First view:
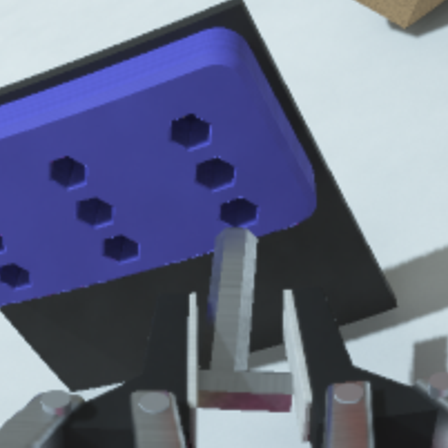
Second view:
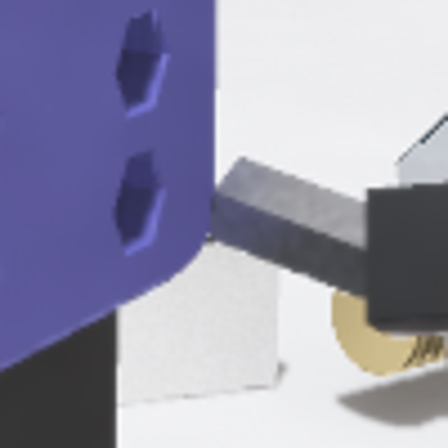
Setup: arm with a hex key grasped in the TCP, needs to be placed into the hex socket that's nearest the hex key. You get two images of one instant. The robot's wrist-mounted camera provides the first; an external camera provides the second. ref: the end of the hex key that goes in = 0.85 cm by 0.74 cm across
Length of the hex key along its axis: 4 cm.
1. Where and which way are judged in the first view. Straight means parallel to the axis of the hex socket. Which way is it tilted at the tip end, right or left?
right

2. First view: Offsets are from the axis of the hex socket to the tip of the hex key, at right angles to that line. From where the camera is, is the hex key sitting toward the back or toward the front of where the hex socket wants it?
front

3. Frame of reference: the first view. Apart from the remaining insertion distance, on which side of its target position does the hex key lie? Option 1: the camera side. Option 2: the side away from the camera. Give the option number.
1

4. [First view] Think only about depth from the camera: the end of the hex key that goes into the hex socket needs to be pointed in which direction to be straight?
Away from the camera
